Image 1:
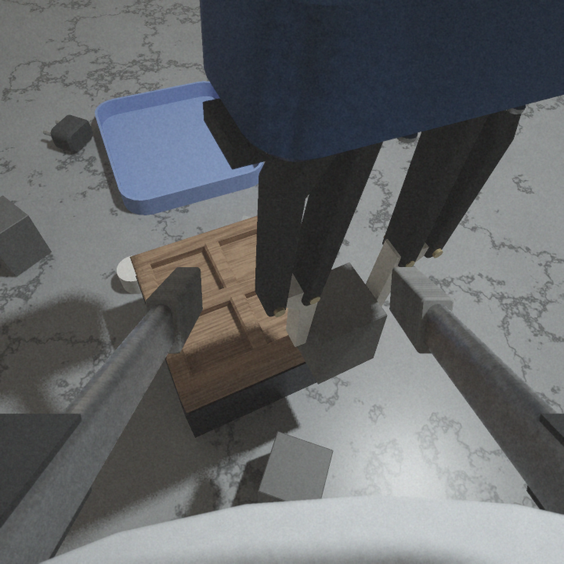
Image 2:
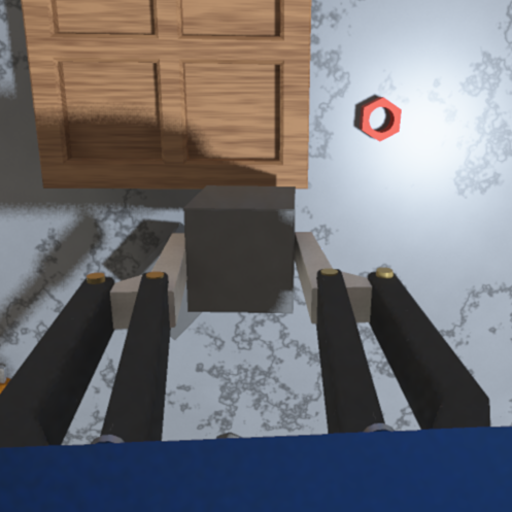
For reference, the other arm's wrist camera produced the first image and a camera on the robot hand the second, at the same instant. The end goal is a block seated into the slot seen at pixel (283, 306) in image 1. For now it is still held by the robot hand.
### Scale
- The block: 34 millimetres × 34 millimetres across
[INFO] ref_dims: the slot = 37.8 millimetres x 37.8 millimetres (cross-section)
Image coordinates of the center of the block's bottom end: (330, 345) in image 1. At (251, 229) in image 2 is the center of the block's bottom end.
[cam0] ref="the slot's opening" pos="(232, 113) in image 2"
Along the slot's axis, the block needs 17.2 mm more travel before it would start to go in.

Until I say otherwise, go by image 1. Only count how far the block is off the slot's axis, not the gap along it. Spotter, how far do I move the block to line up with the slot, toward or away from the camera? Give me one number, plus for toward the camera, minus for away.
-30.5 mm
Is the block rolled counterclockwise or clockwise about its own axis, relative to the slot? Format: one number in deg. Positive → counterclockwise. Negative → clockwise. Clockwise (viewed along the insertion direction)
0
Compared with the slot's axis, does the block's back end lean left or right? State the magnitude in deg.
left, 4°
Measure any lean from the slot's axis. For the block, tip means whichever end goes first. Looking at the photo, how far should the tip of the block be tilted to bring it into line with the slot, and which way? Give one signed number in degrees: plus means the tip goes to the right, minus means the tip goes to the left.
-4°
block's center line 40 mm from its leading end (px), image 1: (335, 308)
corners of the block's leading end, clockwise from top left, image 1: (290, 333), (341, 311), (371, 358), (318, 383)
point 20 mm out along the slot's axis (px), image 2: (229, 117)
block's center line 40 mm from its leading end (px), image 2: (241, 256)
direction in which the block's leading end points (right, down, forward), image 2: [0.01, -0.26, 0.96]
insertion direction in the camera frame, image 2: [-0.05, -0.30, 0.95]
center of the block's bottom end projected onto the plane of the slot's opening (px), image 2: (252, 218)
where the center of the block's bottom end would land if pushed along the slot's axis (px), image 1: (326, 358)
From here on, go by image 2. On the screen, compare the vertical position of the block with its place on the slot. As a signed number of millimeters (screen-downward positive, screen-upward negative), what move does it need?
-42.9 mm
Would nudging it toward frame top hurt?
No
